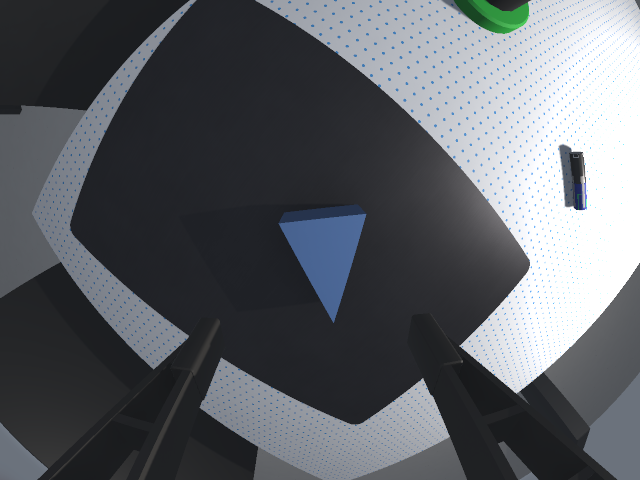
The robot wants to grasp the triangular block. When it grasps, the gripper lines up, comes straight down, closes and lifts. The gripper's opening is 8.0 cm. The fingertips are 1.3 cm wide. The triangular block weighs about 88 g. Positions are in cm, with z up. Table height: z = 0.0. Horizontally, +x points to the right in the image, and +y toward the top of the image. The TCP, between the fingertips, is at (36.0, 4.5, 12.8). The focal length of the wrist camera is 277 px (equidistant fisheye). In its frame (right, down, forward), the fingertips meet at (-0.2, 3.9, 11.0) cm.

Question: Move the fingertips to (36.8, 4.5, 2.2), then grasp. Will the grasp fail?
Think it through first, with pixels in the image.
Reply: Open fingertips: (272, 251) and (376, 249)
Their height above the table: 2.2 cm
Way in: clear.
The fingers overlap it by 1.6 cm from their tips.
Width at the pads: 4.4 cm
Once gripped, the pads press on it about 20° from head-on.
Weight: about 88 g
Center of mass: (325, 248), 0.1 cm horizontally from the middle of where it's gripped
The pads can hold that.
Answer: No
